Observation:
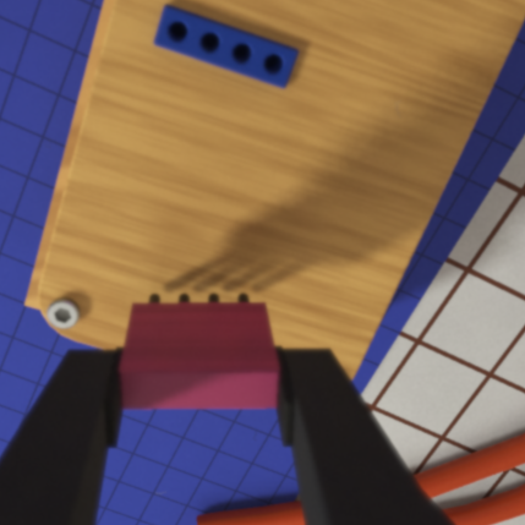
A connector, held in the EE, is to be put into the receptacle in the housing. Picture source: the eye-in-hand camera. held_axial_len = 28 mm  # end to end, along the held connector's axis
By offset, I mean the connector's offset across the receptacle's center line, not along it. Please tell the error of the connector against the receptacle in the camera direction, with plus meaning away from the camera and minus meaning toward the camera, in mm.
+41.3 mm

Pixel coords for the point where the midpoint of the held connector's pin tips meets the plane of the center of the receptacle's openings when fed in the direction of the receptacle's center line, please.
(199, 298)

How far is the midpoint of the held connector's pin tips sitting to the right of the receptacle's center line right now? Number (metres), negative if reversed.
-0.0073

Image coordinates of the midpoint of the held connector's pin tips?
(199, 298)

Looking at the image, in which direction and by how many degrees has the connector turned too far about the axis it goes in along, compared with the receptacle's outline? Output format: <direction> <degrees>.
counterclockwise 18

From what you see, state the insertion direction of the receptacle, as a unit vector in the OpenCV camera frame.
[0.00, -0.36, 0.93]

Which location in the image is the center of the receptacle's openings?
(226, 47)

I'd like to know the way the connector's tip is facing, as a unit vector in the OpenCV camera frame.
[0.00, -0.36, 0.93]
